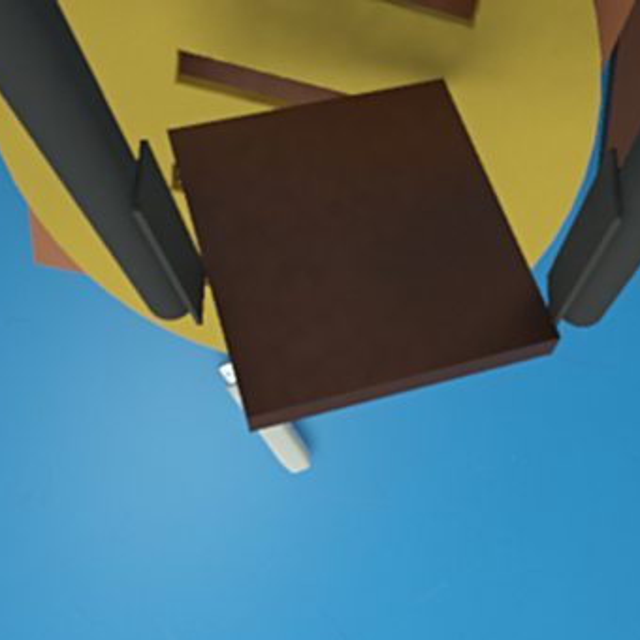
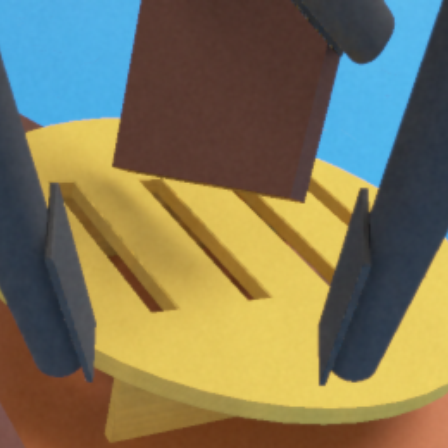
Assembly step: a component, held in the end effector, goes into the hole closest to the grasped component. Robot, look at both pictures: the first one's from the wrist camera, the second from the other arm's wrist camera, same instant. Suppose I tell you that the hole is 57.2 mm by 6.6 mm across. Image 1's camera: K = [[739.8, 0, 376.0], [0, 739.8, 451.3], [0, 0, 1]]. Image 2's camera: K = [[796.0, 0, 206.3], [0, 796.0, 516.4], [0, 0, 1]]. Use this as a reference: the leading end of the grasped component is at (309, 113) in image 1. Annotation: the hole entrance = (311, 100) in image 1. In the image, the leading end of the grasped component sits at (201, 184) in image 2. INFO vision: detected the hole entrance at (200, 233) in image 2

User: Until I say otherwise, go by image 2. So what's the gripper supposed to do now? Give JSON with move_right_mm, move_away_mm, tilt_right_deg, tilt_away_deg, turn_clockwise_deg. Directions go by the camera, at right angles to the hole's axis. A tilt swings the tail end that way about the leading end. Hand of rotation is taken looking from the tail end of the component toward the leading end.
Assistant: {"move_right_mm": 2.6, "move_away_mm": 2.0, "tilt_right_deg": 1, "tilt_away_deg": -27, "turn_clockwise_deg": 13}
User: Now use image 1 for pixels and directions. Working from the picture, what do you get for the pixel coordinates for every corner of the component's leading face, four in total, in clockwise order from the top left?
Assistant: (165, 128), (443, 76), (439, 99), (171, 151)
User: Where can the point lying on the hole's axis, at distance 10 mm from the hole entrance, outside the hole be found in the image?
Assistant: (308, 122)
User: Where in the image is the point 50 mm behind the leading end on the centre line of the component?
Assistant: (385, 323)
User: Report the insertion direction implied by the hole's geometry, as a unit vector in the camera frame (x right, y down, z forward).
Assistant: [0.01, -0.75, 0.66]
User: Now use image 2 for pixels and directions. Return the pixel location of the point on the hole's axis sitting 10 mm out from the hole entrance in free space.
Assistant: (209, 195)
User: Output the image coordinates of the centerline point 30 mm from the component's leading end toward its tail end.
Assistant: (230, 43)
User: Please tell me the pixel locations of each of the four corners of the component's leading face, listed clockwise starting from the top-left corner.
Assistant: (111, 166), (289, 198), (304, 203), (127, 172)
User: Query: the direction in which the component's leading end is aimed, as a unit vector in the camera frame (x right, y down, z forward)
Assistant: [-0.22, 0.92, 0.31]
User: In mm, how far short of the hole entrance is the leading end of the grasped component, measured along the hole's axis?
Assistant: 13.0 mm
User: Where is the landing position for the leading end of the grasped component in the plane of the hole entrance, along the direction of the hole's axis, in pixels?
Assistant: (189, 234)
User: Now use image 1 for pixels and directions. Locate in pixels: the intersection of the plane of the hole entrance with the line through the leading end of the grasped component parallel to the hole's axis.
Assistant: (313, 85)
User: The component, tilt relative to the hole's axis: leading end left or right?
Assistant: left
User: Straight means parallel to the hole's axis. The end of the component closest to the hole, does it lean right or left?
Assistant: It leans left.
